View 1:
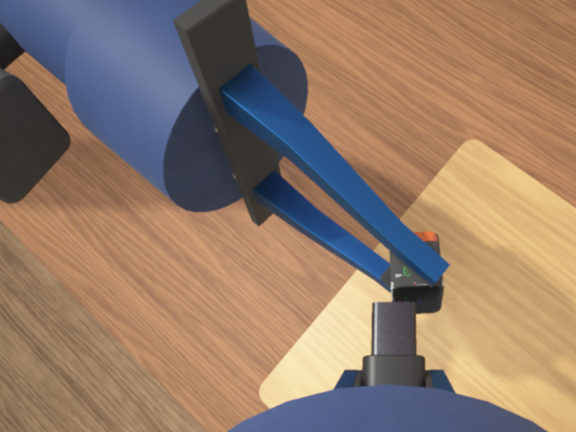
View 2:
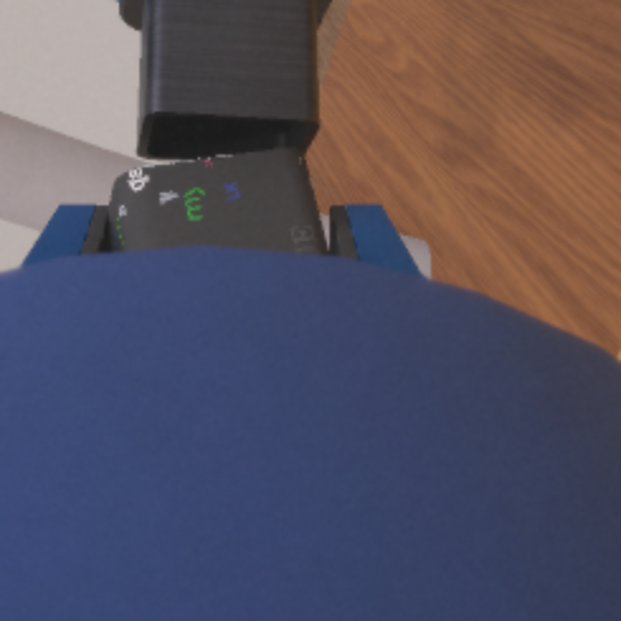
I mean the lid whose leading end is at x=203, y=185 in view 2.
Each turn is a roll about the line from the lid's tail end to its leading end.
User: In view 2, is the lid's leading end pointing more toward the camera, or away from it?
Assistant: away
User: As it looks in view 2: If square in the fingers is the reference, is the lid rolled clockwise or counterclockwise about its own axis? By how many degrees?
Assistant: 10 degrees clockwise
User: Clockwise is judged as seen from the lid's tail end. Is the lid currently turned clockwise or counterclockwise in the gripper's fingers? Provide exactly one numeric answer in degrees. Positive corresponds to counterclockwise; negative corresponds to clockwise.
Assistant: -10
